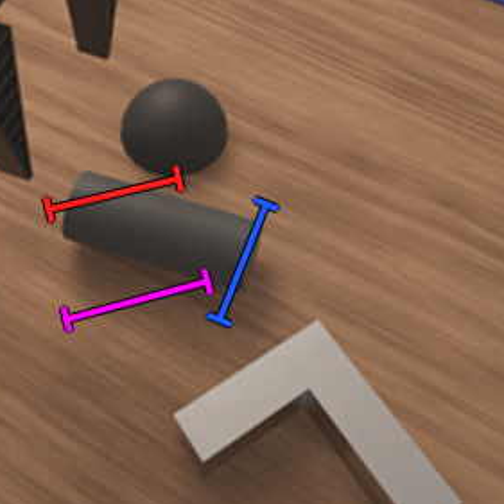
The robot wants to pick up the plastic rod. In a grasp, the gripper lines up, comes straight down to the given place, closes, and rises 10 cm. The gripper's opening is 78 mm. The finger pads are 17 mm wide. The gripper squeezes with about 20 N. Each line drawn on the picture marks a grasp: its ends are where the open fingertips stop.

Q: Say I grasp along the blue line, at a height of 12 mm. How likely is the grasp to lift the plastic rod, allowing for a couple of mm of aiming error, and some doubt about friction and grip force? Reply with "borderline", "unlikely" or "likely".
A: likely
